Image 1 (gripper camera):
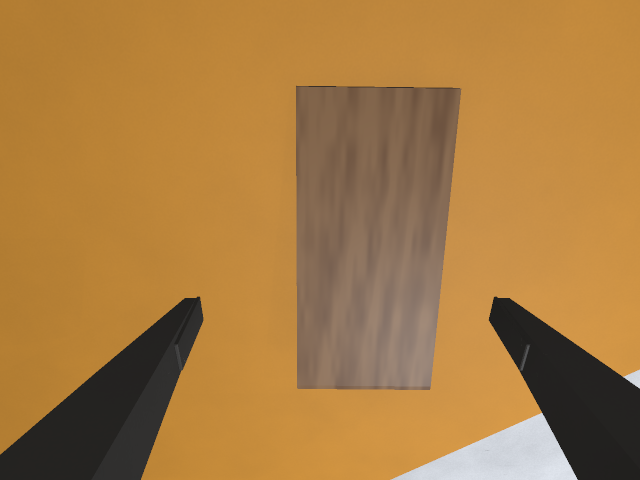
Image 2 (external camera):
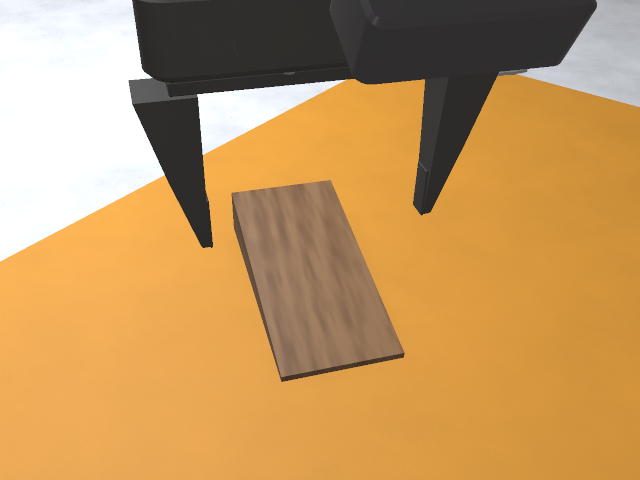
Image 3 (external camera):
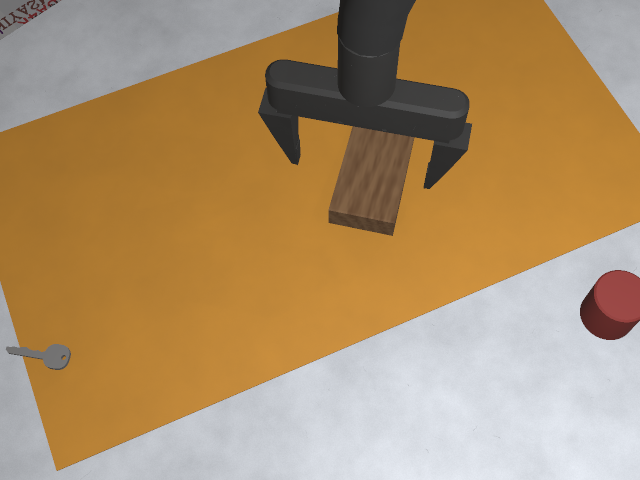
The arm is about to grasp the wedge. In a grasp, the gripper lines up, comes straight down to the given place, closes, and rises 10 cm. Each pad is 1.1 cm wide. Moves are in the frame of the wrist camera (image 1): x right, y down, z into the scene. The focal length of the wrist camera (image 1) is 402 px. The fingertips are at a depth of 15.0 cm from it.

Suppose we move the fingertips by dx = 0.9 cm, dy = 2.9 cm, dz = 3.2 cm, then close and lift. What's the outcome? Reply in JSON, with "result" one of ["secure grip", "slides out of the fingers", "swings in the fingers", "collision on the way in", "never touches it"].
{"result": "secure grip"}
